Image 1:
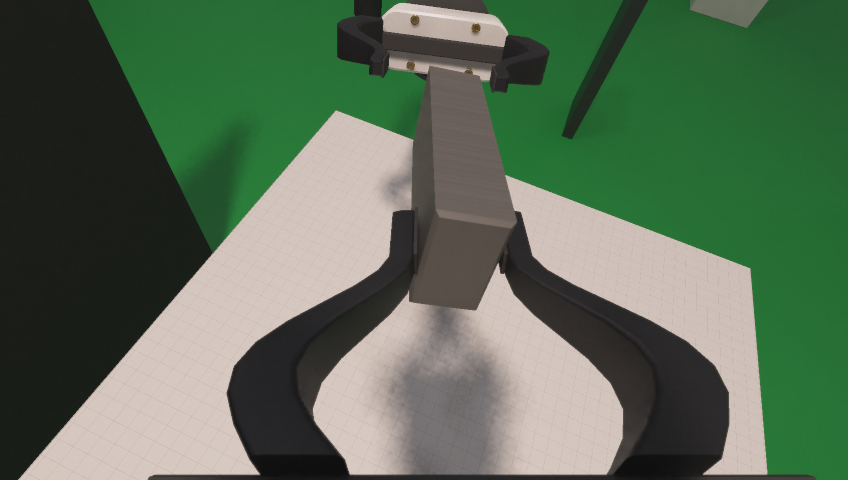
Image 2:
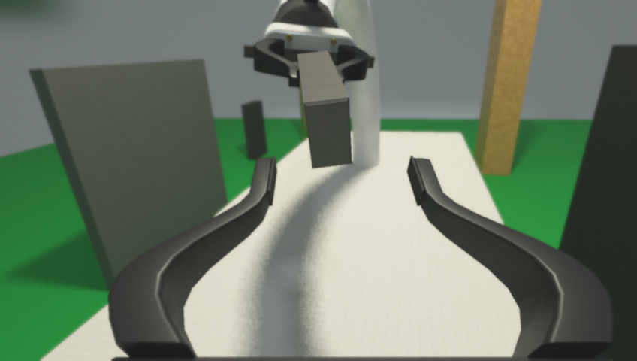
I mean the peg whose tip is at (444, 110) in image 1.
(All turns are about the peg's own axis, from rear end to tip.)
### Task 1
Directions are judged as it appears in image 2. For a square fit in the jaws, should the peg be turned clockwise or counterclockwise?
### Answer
Clockwise
